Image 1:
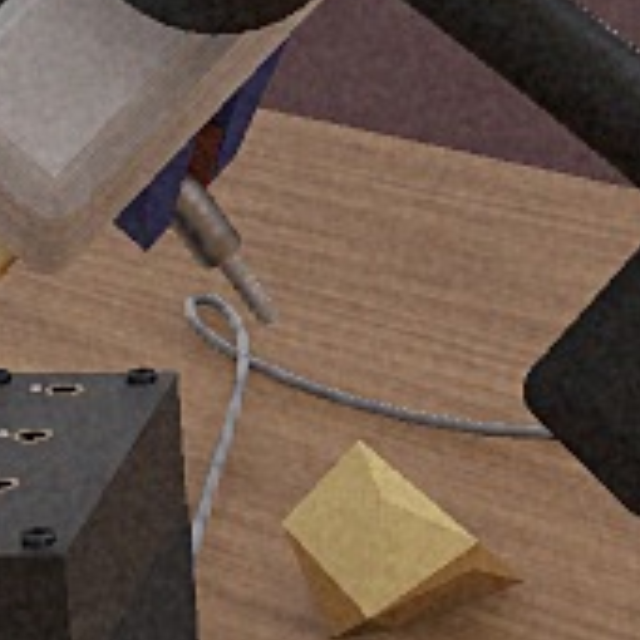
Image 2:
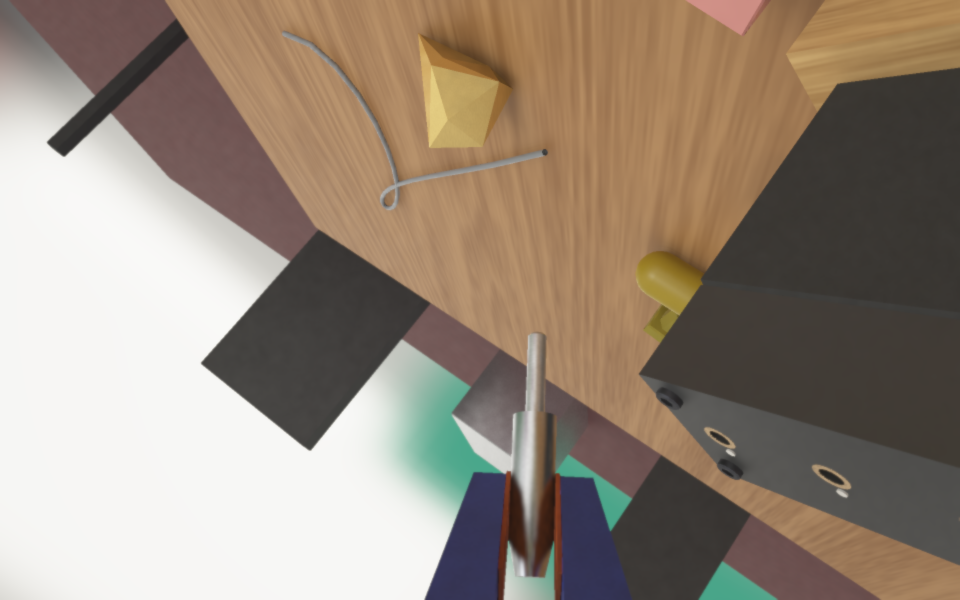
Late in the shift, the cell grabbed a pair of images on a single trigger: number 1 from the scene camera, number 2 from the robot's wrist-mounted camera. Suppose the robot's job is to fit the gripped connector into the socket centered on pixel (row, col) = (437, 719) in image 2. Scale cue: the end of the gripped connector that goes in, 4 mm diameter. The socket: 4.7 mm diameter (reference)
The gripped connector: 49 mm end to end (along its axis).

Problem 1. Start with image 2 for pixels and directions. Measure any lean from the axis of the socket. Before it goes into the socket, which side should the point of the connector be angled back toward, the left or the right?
It should be angled back toward the right.
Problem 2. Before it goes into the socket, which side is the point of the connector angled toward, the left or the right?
It's angled toward the left.
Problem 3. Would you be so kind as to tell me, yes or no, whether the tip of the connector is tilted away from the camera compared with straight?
Yes
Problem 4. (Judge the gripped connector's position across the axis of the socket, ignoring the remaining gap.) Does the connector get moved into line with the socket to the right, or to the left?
right
